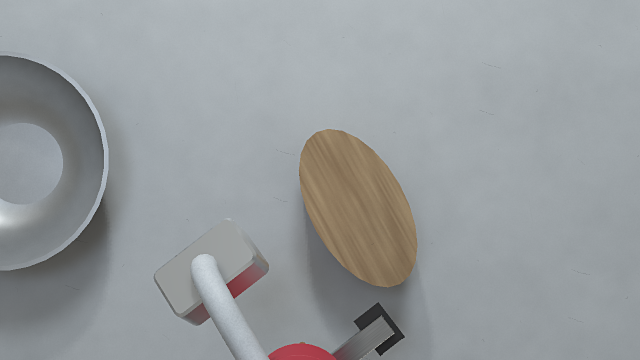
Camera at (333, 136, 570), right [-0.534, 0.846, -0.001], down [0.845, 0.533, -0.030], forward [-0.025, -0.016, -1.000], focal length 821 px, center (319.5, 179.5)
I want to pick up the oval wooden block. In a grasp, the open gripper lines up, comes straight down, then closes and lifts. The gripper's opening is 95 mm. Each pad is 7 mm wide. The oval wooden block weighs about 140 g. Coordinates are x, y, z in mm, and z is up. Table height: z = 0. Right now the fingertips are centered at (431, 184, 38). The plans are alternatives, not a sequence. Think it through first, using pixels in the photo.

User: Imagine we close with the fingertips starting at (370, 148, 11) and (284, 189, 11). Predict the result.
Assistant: Open fingertips: (306, 260) and (424, 184)
Their height above the table: 11 mm
Way in: clear.
The fingers overlap it by 33 mm from their tips.
Width at the pads: 59 mm
Once gripped, the pads press on it about 5° from head-on.
Weight: about 140 g
Center of mass: (356, 207), 12 mm horizontally from the middle of where it's gripped
The pads can hold that.
Answer: It's held firmly, and lifts cleanly.

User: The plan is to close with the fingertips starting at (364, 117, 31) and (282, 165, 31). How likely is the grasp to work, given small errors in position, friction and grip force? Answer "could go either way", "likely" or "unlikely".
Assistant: Open fingertips: (270, 228) and (399, 161)
Their height above the table: 31 mm
Way in: clear.
The fingers overlap it by 13 mm from their tips.
Width at the pads: 59 mm
Once gripped, the pads press on it about 10° from head-on.
Weight: about 140 g
Center of mass: (356, 207), 14 mm horizontally from the middle of where it's gripped
The pads can hold that.
Answer: likely

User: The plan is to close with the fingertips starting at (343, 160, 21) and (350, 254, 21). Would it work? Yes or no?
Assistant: Open fingertips: (342, 235) and (456, 321)
Their height above the table: 21 mm
Way in: a finger hits the oval wooden block at (345, 232).
Answer: No

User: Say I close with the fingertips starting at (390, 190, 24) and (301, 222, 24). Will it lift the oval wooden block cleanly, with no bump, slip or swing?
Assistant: Open fingertips: (342, 320) and (456, 232)
Their height above the table: 24 mm
Way in: clear.
The fingers overlap it by 21 mm from their tips.
They meet a corner or a slope.
That's too steep for friction to hold.
Answer: No

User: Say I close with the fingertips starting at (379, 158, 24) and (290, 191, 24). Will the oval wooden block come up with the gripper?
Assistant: Open fingertips: (311, 280) and (424, 193)
Their height above the table: 24 mm
Way in: clear.
The fingers overlap it by 20 mm from their tips.
Width at the pads: 57 mm
Once gripped, the pads press on it about 10° from head-on.
Weight: about 140 g
Center of mass: (356, 207), 20 mm horizontally from the middle of where it's gripped
The pads can hold that.
Answer: Yes

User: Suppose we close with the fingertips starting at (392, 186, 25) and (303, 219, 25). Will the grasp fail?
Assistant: Open fingertips: (336, 321) and (450, 233)
Their height above the table: 25 mm
Way in: clear.
The fingers overlap it by 20 mm from their tips.
They meet a corner or a slope.
That's too steep for friction to hold.
Answer: Yes.

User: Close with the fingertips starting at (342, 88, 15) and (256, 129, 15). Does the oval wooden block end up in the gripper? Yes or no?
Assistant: Open fingertips: (253, 178) and (371, 102)
Their height above the table: 15 mm
Way in: clear.
The fingers overlap it by 30 mm from their tips.
They meet a corner or a slope.
That's too steep for friction to hold.
Answer: No

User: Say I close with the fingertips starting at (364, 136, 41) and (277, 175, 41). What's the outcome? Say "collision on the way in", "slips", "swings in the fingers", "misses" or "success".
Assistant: Open fingertips: (294, 245) and (417, 163)
Their height above the table: 41 mm
Way in: clear.
The fingers overlap it by 3 mm from their tips.
Width at the pads: 60 mm
Once gripped, the pads press on it head-on.
Weight: about 140 g
Center of mass: (356, 207), 3 mm horizontally from the middle of where it's gripped
The pads can hold that.
Answer: success
